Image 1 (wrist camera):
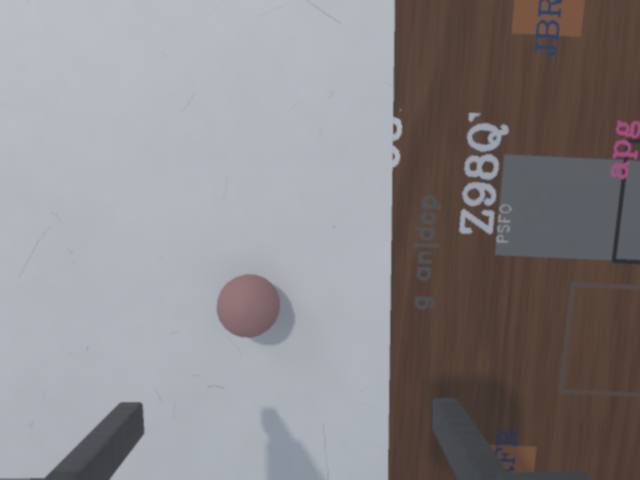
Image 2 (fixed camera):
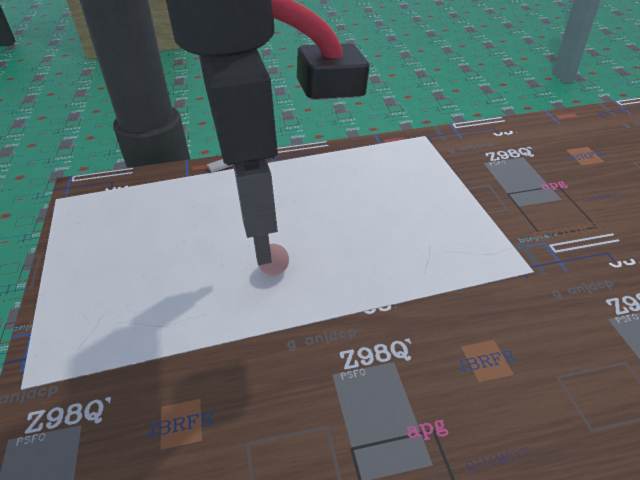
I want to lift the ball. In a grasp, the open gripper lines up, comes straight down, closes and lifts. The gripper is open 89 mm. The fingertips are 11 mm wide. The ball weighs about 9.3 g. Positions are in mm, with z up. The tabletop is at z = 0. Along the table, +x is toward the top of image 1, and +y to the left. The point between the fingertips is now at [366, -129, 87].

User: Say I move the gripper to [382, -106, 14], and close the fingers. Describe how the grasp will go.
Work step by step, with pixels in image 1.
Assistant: Open fingertips: [162, 303] and [341, 301]
Their height above the table: 14 mm
Way in: clear.
The fingers overlap it by 16 mm from their tips.
Width at the pads: 30 mm
Once gripped, the pads press on it head-on.
Weight: about 9.3 g
Center of mass: [248, 305], 1 mm horizontally from the middle of where it's gripped
The pads can hold that.
Answer: It's held firmly, and lifts cleanly.

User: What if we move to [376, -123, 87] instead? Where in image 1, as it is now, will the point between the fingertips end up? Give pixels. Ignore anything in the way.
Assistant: [268, 383]

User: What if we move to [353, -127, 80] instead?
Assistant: [283, 439]

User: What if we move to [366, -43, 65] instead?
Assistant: [59, 382]

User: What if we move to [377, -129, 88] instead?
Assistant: [288, 380]
